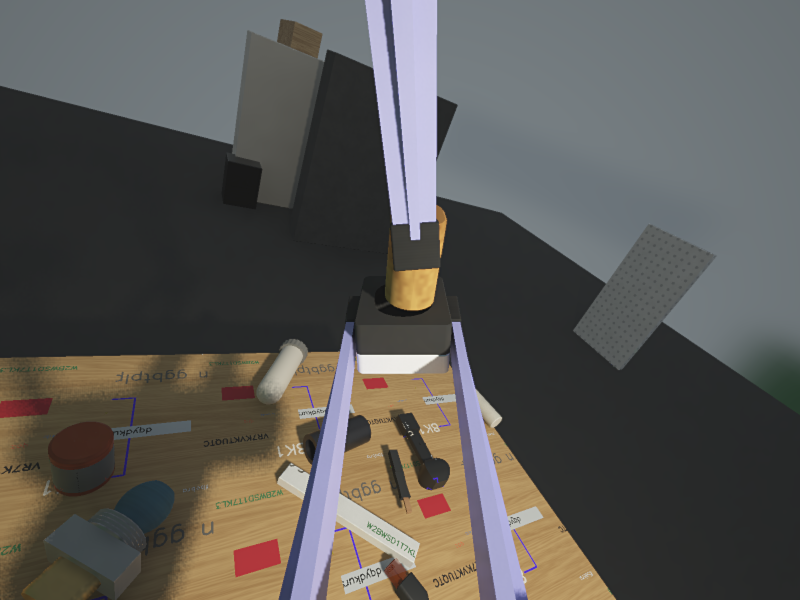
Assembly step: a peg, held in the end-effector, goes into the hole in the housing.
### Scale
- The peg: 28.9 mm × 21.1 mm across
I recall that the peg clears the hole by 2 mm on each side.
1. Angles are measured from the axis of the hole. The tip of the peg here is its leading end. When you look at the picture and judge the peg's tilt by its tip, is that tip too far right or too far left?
The tip is too far left.

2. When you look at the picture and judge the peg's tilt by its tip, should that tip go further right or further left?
The tip should go further right.

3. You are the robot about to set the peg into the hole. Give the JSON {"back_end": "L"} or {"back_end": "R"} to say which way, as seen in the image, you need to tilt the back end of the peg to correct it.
{"back_end": "L"}

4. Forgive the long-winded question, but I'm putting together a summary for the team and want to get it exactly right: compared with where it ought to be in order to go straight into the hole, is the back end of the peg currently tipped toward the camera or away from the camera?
Toward

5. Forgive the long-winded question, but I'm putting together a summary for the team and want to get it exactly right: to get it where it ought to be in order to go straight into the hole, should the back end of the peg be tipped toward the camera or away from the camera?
Away

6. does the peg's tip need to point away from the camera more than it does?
no

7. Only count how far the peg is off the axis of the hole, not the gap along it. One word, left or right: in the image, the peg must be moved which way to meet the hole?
left

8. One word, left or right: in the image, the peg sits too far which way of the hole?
right

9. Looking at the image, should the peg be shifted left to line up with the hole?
Yes
